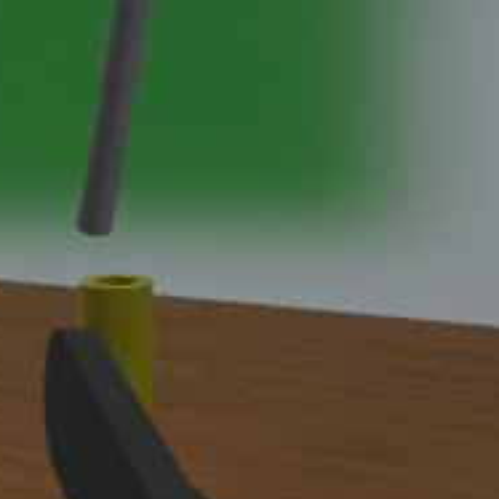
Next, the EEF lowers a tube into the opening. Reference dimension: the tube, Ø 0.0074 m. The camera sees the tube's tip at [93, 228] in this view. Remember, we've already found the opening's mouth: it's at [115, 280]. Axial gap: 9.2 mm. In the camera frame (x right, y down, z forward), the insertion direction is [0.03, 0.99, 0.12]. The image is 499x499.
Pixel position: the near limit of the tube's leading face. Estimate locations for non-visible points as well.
[92, 236]

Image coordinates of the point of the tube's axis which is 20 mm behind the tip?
[108, 138]

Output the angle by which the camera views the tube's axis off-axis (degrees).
65

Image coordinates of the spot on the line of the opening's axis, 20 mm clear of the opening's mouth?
[114, 180]

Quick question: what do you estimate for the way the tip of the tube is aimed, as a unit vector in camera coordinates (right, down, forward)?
[-0.09, 0.91, 0.41]

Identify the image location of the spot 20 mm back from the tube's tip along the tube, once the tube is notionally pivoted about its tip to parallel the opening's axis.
[92, 130]

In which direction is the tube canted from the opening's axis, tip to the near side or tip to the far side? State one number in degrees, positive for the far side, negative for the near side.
16

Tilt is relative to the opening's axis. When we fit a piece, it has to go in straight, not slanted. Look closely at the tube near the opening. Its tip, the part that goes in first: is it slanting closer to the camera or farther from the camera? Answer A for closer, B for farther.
B

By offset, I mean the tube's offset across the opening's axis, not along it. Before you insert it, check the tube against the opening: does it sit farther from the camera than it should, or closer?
Farther

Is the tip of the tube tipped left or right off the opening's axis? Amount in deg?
9° left

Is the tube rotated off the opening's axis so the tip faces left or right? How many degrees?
9° left

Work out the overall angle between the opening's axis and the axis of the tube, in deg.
19
